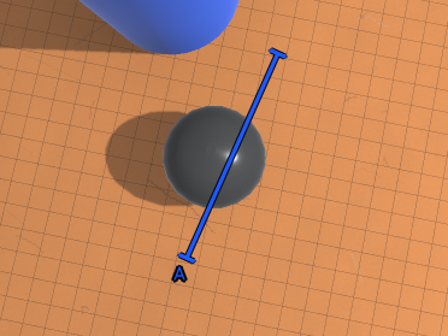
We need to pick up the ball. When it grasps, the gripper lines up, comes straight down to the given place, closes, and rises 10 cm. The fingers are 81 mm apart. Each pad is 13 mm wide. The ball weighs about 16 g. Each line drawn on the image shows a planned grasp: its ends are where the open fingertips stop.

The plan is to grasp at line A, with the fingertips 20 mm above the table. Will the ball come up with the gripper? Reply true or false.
true
